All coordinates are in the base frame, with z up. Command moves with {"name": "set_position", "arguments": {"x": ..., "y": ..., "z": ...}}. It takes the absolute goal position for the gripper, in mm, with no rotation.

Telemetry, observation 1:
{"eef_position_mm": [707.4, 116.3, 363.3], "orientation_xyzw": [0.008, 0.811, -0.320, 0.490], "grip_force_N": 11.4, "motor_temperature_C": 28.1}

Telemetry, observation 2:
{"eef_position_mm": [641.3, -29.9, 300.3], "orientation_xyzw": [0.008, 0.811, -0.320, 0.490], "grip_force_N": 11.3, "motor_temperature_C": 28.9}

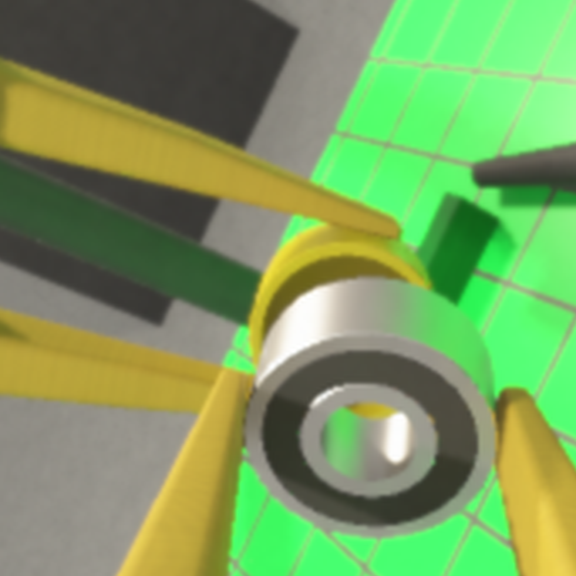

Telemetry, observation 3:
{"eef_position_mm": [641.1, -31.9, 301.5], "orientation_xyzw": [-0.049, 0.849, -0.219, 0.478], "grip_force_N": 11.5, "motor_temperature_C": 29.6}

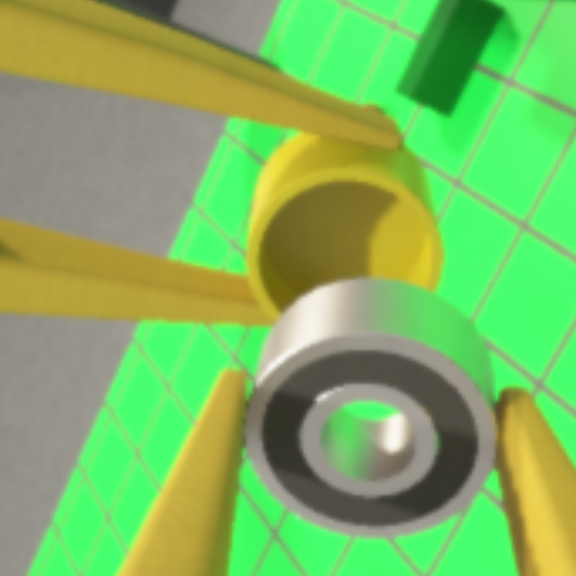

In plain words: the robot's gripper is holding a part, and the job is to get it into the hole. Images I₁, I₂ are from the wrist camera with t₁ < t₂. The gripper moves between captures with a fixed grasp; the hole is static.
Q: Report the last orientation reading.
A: [-0.049, 0.849, -0.219, 0.478]

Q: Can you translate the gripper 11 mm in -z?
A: {"name": "set_position", "arguments": {"x": 641.1, "y": -31.9, "z": 290.5}}

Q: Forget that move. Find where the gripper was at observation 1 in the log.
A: [707.4, 116.3, 363.3]
